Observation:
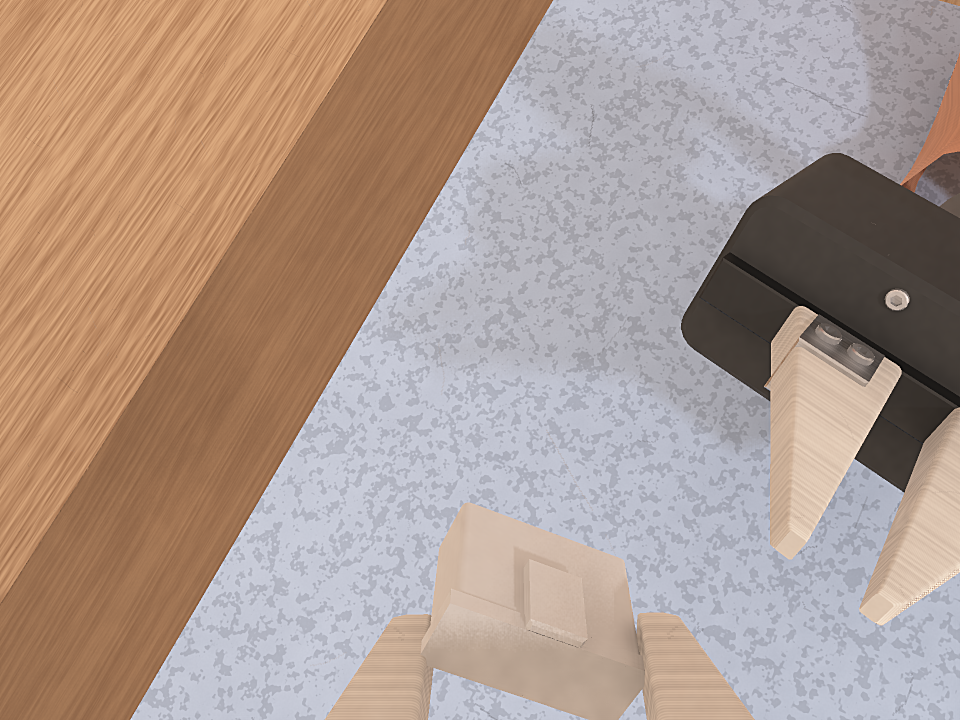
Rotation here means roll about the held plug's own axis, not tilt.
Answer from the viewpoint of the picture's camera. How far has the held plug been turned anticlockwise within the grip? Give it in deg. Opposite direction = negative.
-26
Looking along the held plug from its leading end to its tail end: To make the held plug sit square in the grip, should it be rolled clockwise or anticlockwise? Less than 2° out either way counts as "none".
clockwise
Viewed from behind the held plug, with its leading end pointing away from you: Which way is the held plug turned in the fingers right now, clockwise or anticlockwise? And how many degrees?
26° clockwise
